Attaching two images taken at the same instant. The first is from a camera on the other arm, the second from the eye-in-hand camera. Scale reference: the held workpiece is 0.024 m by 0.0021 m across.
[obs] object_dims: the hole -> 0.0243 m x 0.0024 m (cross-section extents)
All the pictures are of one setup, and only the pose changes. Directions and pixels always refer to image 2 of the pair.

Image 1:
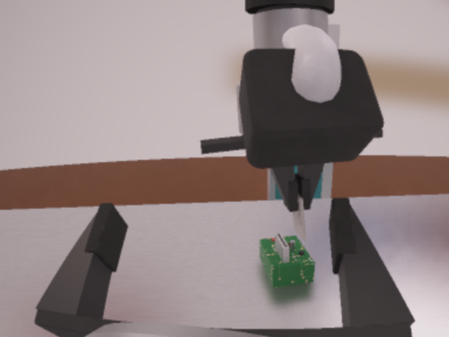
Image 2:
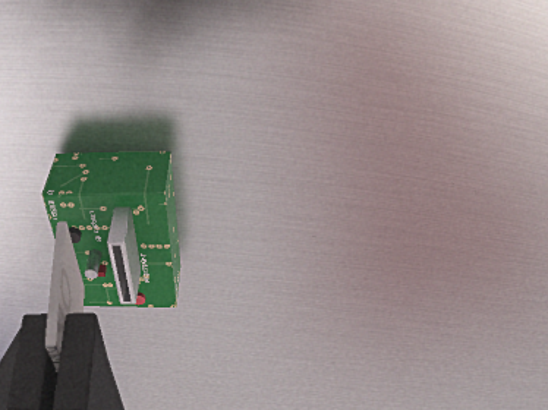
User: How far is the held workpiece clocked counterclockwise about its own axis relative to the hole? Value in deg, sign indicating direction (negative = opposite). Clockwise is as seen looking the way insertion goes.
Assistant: -1.0
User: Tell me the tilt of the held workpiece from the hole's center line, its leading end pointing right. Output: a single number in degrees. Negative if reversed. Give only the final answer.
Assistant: -7.4
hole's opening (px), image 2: (122, 275)

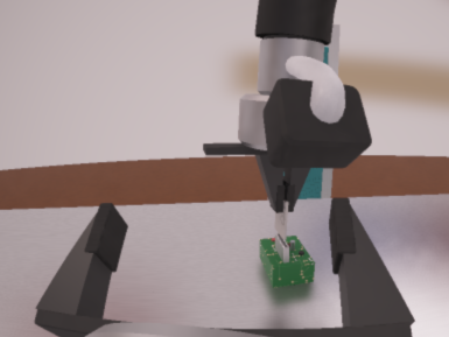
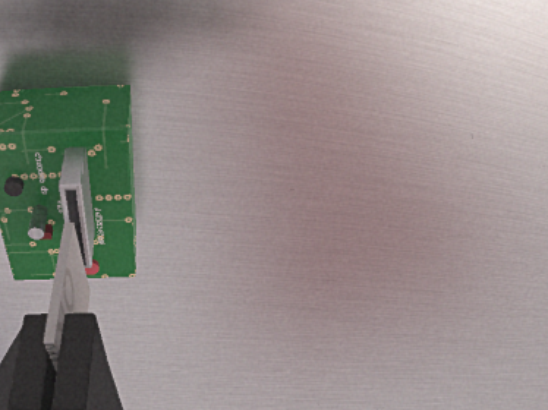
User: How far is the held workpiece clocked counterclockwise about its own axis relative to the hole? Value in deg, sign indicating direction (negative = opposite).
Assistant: 3.4
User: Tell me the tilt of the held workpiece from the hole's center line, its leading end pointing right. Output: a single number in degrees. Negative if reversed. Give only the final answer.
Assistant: 2.3
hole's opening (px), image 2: (76, 229)
